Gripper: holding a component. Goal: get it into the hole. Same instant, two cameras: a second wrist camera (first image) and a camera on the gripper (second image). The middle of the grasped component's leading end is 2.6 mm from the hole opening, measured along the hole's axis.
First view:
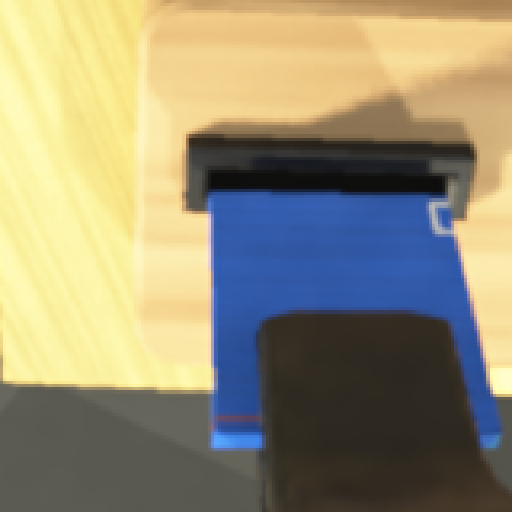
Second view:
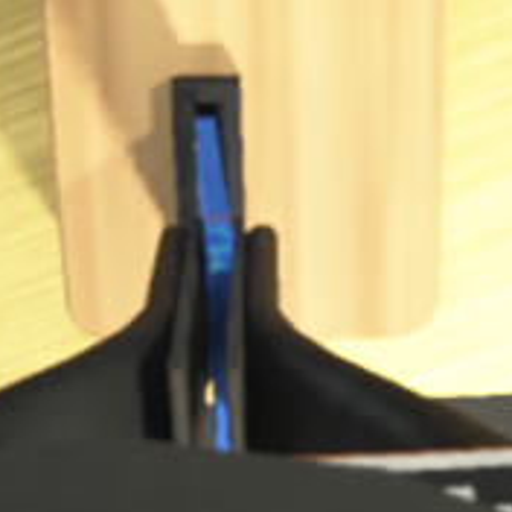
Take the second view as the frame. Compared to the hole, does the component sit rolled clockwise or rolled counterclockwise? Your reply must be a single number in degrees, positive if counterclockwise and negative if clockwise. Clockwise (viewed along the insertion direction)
0.0

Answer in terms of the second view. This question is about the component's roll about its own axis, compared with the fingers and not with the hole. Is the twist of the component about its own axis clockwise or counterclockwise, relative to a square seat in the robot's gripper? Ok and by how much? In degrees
0.0 degrees

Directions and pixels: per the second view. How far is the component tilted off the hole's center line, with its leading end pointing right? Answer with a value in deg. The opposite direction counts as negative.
-4.9

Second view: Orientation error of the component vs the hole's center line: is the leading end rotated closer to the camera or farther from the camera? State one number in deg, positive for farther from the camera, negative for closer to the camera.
1.4

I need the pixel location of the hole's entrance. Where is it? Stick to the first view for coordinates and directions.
(330, 187)

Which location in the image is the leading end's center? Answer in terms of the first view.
(328, 201)

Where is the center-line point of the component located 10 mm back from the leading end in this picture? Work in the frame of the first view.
(337, 266)

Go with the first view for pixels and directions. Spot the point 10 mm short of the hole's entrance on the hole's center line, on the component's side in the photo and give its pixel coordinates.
(338, 244)

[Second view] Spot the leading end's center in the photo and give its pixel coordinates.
(208, 218)

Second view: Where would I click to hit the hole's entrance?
(210, 207)

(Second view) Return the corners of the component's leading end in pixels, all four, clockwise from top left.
(195, 117), (214, 117), (221, 312), (204, 313)

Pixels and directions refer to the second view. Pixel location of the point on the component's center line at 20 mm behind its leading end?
(217, 293)

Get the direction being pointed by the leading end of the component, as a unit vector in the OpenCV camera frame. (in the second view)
[-0.11, -0.24, 0.97]

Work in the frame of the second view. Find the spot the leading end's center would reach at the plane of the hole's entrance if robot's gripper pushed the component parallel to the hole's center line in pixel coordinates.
(209, 210)

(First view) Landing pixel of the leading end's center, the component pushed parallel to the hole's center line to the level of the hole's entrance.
(326, 187)
